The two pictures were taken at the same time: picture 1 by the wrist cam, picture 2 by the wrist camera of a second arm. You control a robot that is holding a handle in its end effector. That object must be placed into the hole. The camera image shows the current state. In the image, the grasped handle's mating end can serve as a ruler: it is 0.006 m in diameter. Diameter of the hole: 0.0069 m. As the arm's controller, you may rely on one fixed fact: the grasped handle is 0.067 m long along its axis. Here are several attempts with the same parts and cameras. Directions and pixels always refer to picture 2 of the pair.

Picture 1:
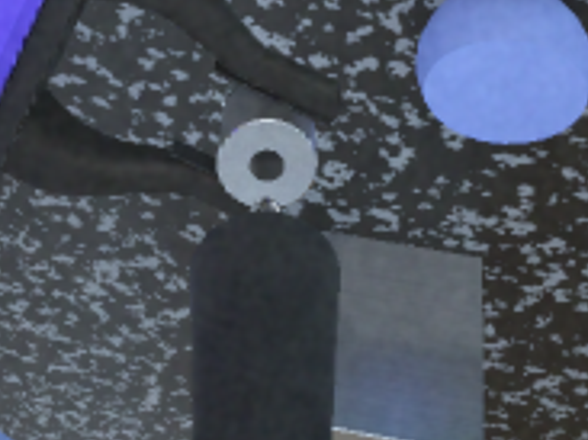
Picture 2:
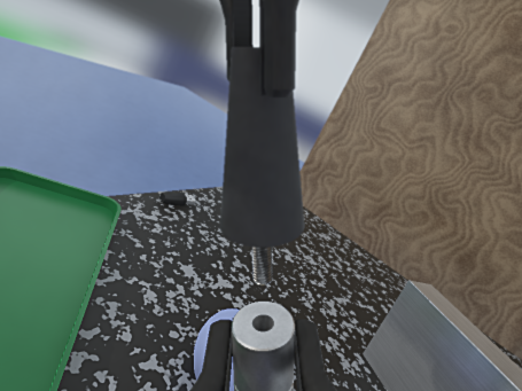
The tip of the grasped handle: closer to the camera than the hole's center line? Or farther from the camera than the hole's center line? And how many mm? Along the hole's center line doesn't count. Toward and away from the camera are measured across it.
0.0 mm

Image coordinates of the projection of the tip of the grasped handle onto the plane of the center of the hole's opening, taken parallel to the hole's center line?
(263, 323)

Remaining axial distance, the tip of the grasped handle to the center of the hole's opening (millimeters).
15.5 mm

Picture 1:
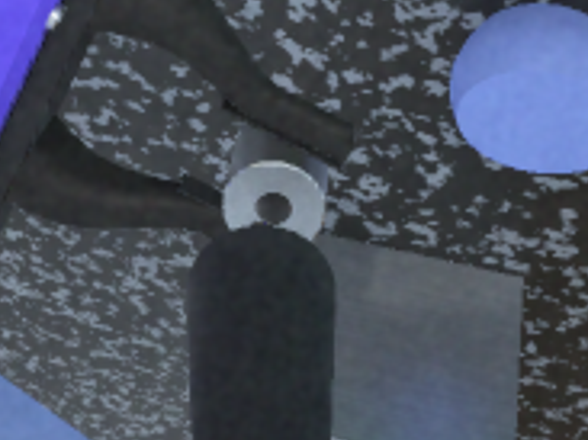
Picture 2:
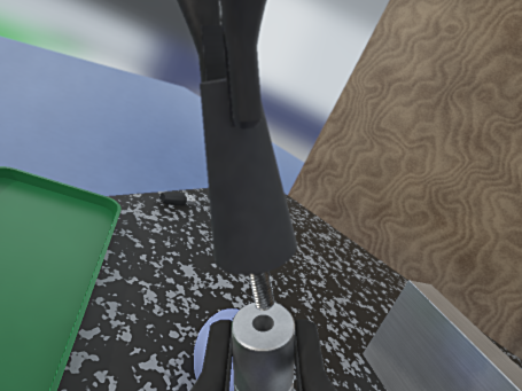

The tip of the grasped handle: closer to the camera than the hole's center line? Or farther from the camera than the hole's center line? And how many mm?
Closer, 1.5 mm

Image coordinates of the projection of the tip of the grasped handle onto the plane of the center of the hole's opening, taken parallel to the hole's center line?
(265, 326)

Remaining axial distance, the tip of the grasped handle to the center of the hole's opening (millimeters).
8.1 mm

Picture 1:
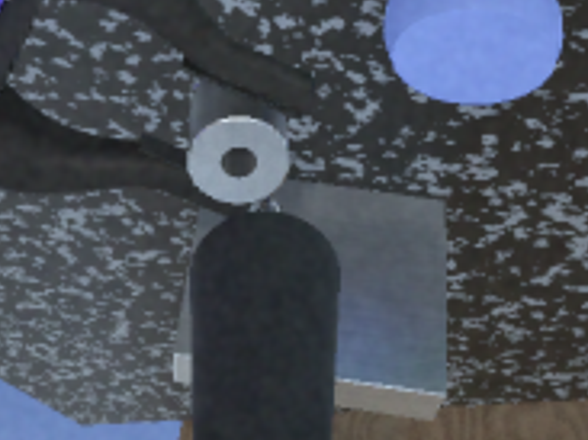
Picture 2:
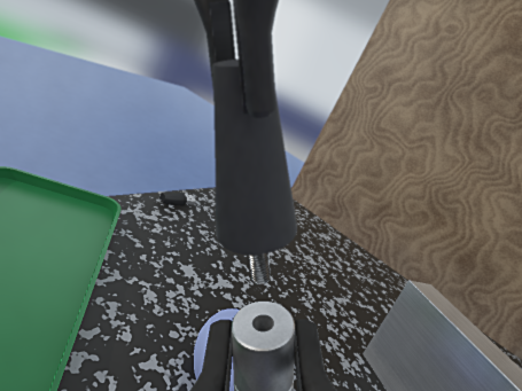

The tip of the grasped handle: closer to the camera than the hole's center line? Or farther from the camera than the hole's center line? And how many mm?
Farther, 5.0 mm

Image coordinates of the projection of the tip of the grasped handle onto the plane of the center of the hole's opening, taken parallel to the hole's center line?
(261, 311)

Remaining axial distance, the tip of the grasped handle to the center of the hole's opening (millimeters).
12.2 mm

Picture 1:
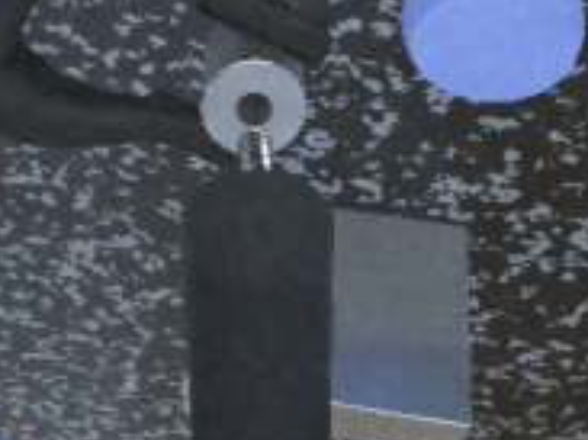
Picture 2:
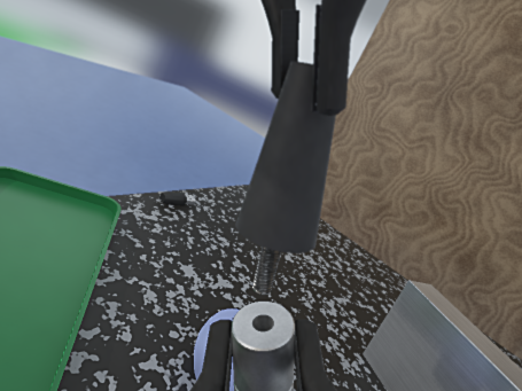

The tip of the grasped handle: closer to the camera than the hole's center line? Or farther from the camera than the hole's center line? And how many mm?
Closer, 0.1 mm

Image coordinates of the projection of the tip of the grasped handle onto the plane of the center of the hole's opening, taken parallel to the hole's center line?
(262, 323)

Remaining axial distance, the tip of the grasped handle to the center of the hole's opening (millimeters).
12.2 mm

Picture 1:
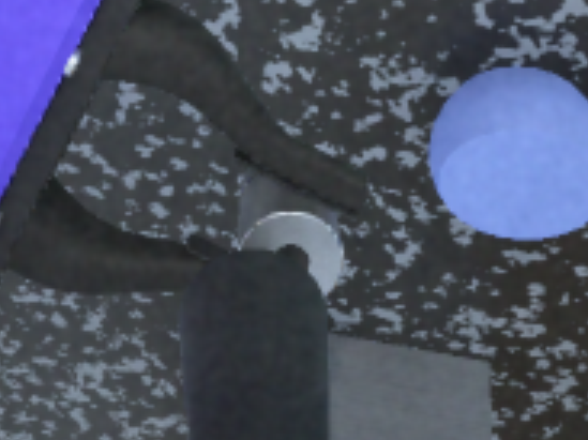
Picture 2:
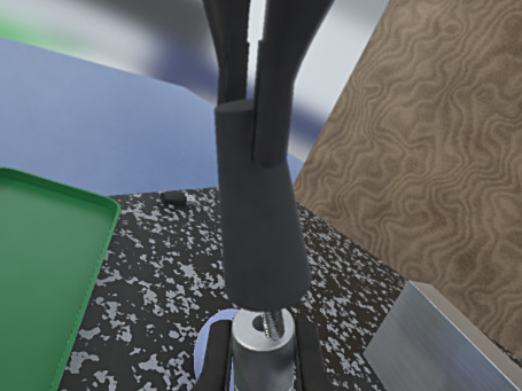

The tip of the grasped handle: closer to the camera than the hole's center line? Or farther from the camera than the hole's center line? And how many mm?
Closer, 6.4 mm

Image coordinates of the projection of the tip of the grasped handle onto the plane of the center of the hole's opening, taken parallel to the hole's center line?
(275, 340)

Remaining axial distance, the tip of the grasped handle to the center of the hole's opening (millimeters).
2.7 mm

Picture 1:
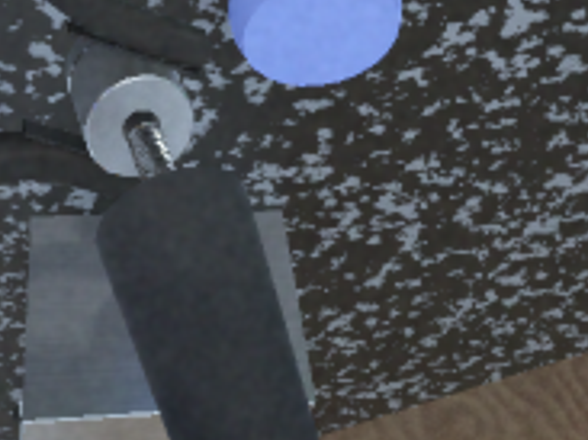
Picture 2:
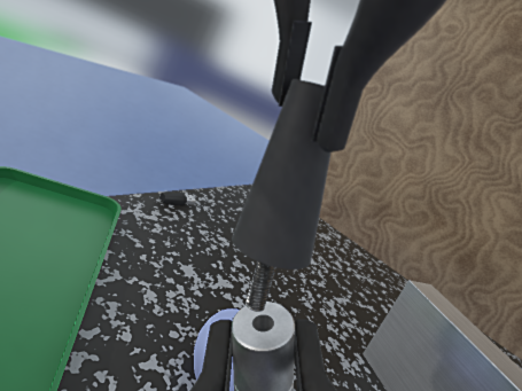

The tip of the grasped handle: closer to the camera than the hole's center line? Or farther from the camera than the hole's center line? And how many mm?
Closer, 2.2 mm

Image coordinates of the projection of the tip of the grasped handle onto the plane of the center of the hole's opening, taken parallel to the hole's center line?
(255, 328)

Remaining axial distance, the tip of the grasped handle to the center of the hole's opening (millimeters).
8.1 mm
